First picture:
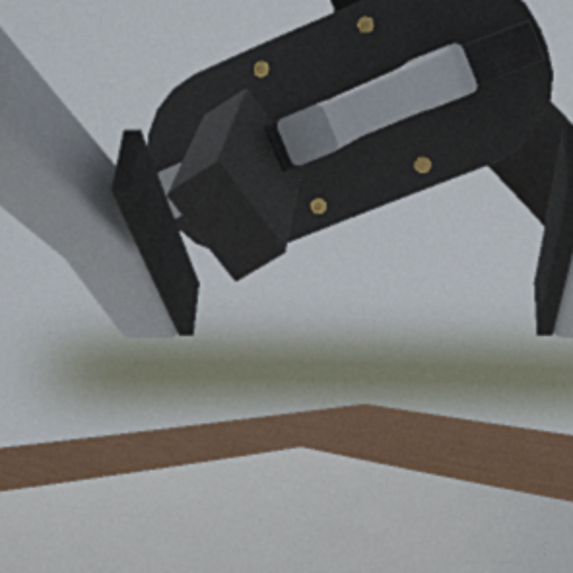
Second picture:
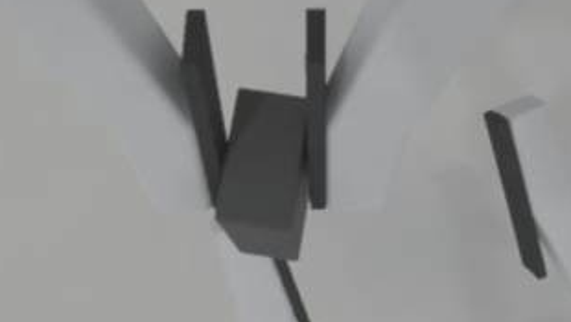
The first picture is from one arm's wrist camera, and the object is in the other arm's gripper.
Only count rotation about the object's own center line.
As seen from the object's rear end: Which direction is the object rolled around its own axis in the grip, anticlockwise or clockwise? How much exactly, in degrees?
9° clockwise
